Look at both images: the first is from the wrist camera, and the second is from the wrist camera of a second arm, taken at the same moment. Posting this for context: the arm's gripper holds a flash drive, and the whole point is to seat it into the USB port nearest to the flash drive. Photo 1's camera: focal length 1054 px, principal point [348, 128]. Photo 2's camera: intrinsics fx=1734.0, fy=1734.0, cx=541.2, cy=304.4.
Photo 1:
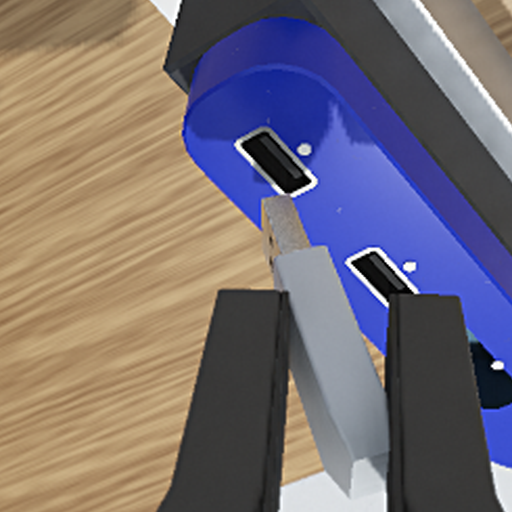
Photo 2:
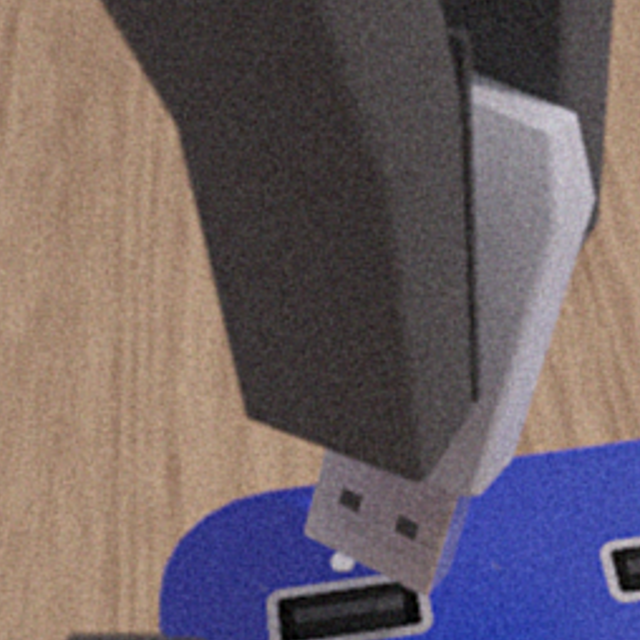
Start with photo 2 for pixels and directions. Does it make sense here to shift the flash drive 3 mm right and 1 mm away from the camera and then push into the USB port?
No. That move goes the wrong way. Tilt the flash drive's rear end 17° left and 12° toward the camera, pivoting on its leading end. Roll it 36° counterclockwise, as seen from its rear end. Shift the flash drive 3 mm left and 1 mm away from the camera. Then slide it straight in.
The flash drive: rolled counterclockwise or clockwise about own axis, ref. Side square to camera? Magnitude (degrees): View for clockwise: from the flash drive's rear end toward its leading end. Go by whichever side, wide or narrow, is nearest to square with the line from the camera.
18° clockwise
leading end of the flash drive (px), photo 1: [275, 220]
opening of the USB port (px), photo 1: [276, 163]
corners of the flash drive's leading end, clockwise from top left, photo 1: [260, 197], [290, 191], [289, 242], [261, 249]
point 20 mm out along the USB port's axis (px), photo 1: [267, 253]
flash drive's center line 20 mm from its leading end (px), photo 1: [315, 327]
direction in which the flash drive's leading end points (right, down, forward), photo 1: [-0.32, -0.68, 0.66]
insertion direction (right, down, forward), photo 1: [0.01, -0.61, 0.79]
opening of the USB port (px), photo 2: [349, 611]
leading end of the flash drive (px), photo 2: [376, 553]
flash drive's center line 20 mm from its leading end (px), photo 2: [430, 358]
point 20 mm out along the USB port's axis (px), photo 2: [331, 466]
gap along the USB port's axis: 10 mm
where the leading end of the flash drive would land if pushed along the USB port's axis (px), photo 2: [383, 620]
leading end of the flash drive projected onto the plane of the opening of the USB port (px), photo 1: [279, 178]
